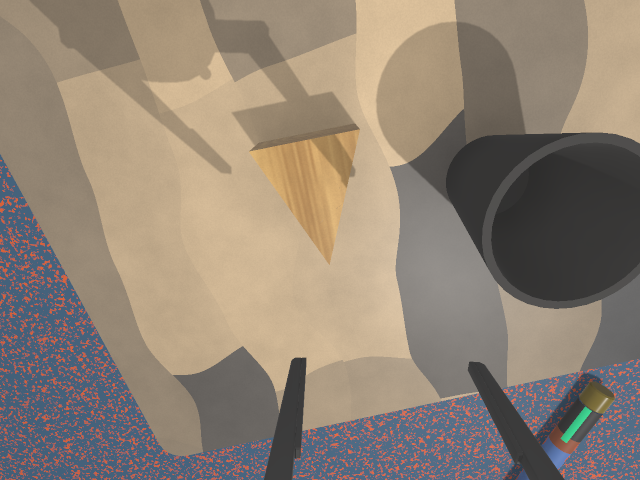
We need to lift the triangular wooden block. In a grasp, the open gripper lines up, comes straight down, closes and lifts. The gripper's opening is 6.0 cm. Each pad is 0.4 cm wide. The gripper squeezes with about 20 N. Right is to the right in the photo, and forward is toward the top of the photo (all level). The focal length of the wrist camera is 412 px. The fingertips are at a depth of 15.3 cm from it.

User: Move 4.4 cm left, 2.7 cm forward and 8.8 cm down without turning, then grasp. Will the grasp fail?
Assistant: No

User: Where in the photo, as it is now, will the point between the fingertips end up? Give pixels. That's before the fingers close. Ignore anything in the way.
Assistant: [286, 220]

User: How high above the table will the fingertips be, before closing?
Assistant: 2.0 cm
